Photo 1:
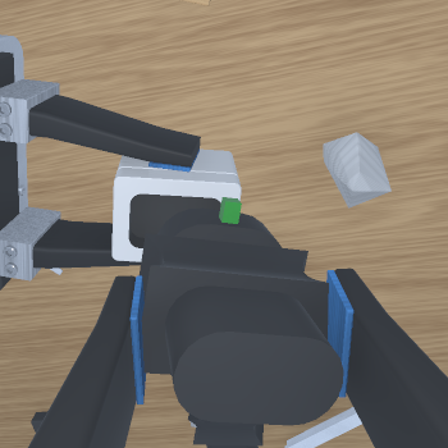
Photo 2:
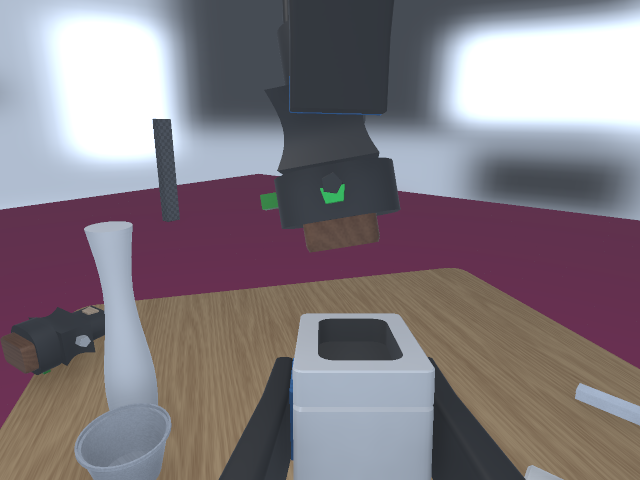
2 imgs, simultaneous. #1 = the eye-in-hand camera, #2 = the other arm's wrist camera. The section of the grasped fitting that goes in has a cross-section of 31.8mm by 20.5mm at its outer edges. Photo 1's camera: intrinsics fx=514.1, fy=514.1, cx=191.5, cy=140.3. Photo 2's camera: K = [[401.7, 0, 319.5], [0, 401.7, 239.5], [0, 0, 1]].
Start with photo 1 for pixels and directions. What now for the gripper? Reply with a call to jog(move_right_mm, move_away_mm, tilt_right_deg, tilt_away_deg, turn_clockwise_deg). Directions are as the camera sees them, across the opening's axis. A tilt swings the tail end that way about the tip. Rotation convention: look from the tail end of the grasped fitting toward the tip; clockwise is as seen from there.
jog(-10.4, 1.5, -7, 9, -6)
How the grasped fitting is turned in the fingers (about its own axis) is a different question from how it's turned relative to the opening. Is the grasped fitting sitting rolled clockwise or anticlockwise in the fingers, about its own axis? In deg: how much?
11 deg clockwise
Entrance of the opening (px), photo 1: (175, 223)
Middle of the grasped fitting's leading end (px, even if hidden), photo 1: (207, 256)
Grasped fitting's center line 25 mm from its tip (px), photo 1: (223, 292)
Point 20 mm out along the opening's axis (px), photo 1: (174, 252)
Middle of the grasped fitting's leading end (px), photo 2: (345, 245)
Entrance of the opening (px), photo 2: (356, 336)
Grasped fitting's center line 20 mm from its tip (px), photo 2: (335, 180)
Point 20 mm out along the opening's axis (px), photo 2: (356, 268)
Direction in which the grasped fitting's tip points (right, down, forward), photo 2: [0.16, 0.99, 0.01]
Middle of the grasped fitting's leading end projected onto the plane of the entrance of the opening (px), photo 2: (345, 325)
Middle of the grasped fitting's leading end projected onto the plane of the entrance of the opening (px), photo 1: (204, 218)
